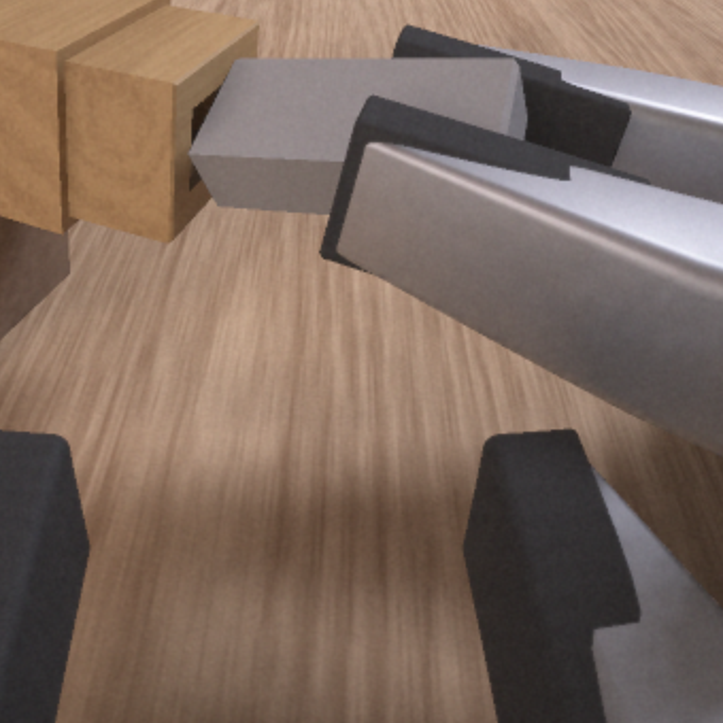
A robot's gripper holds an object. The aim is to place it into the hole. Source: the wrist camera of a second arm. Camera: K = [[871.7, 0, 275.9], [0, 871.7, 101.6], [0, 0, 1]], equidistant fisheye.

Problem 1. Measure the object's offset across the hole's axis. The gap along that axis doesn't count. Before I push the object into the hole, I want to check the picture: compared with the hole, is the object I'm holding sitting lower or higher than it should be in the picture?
lower
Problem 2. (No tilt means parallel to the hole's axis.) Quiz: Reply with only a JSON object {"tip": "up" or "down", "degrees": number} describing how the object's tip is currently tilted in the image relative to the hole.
{"tip": "down", "degrees": 9}
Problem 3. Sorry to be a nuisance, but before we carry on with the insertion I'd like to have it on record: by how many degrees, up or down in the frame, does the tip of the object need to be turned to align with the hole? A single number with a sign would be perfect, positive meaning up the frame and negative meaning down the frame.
+9°
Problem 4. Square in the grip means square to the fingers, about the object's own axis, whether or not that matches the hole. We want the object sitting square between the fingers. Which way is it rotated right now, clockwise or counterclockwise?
Right now it's rotated counterclockwise, by 25°.
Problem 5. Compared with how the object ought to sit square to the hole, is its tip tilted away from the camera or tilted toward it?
Away from the camera
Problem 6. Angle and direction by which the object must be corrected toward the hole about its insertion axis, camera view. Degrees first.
27° clockwise
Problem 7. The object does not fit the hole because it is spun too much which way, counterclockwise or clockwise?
counterclockwise
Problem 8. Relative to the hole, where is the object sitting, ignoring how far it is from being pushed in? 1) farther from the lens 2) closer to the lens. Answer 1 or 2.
2
